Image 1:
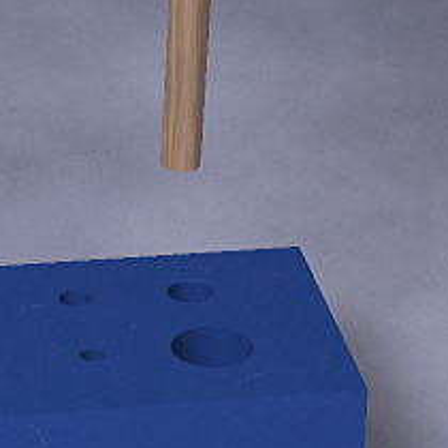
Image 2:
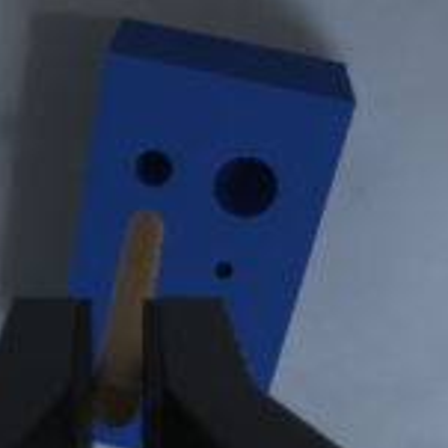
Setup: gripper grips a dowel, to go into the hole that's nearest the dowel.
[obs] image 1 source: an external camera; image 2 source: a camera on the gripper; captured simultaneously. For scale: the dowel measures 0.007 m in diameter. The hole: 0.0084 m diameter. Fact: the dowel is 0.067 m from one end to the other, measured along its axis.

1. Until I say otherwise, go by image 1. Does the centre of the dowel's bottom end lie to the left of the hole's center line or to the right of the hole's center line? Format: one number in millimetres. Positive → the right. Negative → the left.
-2
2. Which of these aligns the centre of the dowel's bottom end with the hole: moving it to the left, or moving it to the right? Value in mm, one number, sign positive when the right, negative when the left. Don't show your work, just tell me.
2
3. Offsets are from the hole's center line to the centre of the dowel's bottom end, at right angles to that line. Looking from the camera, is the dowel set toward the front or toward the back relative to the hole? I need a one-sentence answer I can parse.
It is set toward the front.
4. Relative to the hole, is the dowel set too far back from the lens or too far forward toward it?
Too far forward toward the lens, 2 mm.
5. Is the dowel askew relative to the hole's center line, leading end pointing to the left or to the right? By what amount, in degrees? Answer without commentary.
2° left
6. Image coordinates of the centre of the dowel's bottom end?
(180, 163)
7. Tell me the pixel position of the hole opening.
(190, 291)
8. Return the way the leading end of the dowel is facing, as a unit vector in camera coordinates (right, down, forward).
[-0.06, 0.86, 0.51]
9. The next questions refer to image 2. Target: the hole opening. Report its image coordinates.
(153, 168)
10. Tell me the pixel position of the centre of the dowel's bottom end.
(145, 226)
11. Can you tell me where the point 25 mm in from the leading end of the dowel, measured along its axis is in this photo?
(136, 279)
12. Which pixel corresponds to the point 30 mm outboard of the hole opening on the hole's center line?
(139, 221)
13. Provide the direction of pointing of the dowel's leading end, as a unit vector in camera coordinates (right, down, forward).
[0.09, -0.48, 0.87]
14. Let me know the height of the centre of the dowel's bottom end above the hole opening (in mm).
26
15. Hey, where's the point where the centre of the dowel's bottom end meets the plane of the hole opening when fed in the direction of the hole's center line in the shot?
(157, 180)
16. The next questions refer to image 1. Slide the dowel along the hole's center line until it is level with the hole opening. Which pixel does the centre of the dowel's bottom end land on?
(177, 295)
